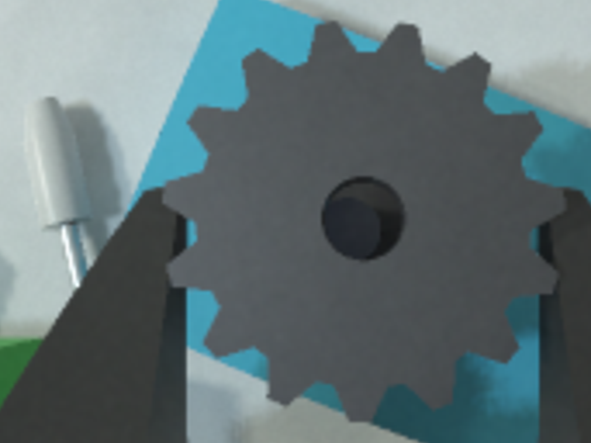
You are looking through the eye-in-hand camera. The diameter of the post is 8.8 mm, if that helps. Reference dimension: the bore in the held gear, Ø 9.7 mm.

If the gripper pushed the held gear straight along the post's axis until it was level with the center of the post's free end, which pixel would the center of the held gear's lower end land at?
[363, 223]
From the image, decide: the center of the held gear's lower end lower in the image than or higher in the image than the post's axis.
Higher
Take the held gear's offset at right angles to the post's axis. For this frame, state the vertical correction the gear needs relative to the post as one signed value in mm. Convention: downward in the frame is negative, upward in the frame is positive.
-0.9 mm
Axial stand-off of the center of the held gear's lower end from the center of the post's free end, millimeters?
Unclear when looking along the axis: about 2 to 14 mm. A look from the side would settle it.
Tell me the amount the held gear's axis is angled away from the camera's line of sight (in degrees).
2°
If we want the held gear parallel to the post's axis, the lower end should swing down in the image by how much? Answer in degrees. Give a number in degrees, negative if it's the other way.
0
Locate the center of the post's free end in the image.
[348, 230]
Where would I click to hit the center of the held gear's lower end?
[363, 221]
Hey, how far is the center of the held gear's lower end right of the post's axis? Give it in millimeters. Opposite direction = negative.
2.1
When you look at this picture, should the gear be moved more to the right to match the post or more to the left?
left
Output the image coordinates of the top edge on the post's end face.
[348, 197]
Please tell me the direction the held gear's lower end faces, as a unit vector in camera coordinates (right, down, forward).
[0.00, 0.12, 0.99]
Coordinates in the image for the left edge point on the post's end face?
[315, 230]
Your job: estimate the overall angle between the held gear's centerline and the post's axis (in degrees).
0°
